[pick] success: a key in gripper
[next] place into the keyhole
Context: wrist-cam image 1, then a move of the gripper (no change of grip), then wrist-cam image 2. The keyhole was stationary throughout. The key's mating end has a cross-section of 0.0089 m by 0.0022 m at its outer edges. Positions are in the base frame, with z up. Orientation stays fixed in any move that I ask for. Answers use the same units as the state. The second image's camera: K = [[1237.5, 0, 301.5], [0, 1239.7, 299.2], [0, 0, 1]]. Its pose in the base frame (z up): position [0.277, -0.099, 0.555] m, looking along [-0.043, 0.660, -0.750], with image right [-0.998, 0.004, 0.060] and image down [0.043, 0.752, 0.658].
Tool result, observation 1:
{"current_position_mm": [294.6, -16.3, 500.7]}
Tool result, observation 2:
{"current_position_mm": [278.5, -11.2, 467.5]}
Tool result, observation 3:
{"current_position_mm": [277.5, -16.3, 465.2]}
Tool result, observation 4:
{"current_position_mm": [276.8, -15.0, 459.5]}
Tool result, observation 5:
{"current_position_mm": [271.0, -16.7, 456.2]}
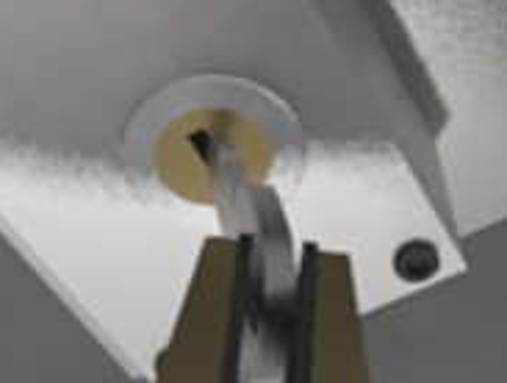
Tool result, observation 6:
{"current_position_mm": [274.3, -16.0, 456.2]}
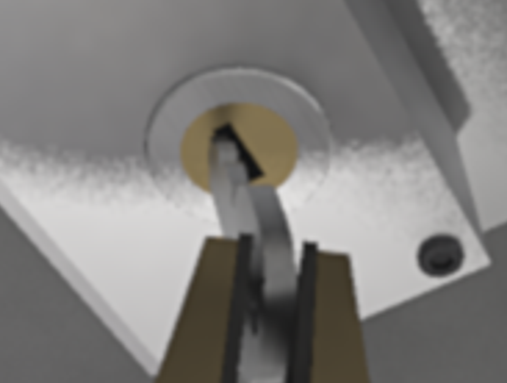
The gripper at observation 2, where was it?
[278.5, -11.2, 467.5]

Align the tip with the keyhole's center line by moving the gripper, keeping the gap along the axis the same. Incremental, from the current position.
[-2.7, 1.5, 0.0]
